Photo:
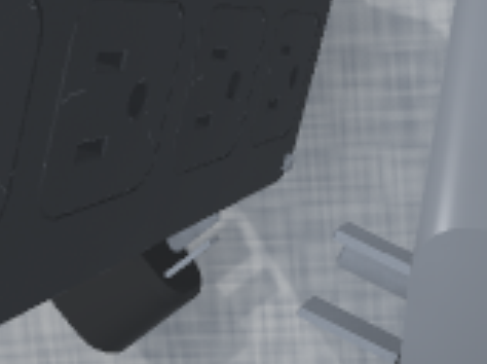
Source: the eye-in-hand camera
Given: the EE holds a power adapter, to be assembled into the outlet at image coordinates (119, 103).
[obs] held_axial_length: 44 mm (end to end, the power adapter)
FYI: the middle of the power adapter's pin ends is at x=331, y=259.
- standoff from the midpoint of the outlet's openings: 33.5 mm
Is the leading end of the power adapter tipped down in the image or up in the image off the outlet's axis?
up
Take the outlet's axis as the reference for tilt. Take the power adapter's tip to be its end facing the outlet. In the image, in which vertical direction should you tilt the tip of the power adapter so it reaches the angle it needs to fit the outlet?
Down
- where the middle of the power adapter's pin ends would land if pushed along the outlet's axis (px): x=121, y=197
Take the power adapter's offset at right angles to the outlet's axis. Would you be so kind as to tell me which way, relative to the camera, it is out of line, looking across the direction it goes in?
Away from the camera
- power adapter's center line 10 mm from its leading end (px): x=390, y=288
